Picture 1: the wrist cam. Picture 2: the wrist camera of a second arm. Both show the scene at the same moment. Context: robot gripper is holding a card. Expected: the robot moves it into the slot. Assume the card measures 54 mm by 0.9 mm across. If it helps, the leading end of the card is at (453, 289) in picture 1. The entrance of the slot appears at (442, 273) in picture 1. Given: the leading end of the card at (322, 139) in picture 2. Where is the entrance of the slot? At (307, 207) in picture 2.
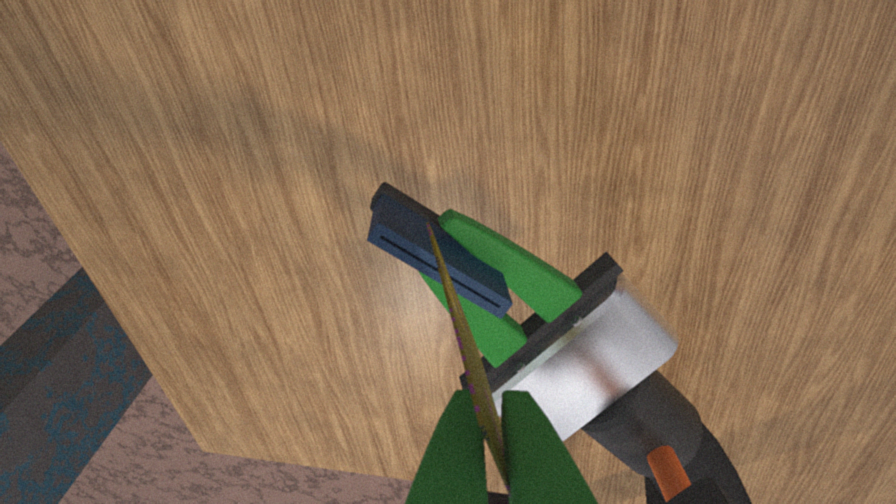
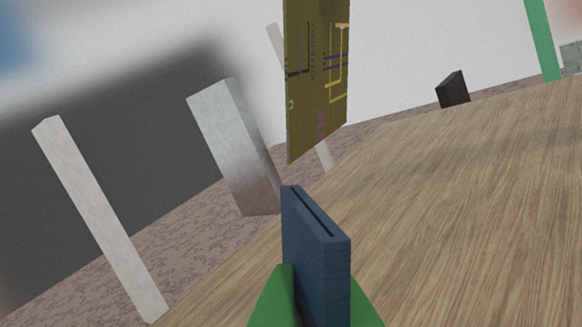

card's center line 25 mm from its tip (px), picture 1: (466, 333)
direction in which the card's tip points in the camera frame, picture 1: [-0.14, -0.48, 0.87]
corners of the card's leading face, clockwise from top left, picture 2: (289, 162), (343, 123), (345, 123), (291, 163)
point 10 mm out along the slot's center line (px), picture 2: (307, 178)
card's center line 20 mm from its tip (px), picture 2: (322, 79)
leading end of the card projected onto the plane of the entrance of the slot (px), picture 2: (322, 205)
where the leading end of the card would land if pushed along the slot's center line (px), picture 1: (449, 261)
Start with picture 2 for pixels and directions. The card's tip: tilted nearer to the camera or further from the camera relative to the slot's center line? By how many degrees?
7.6 degrees further
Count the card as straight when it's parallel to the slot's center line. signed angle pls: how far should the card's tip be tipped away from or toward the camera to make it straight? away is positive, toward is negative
-7.6°
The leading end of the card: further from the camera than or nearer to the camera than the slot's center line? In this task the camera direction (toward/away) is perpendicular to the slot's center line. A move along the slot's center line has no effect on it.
further
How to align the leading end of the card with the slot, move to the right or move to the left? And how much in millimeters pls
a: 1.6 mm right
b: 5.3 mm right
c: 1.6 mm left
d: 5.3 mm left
d
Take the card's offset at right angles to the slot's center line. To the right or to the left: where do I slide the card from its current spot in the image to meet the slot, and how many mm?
To the left, 5.3 mm
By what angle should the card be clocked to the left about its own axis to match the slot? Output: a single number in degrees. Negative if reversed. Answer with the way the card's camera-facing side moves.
-37.1
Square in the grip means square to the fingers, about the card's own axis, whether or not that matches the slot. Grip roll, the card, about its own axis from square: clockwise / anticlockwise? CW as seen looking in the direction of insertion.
anticlockwise
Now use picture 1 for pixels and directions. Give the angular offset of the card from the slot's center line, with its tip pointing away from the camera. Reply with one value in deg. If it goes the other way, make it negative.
-6.0
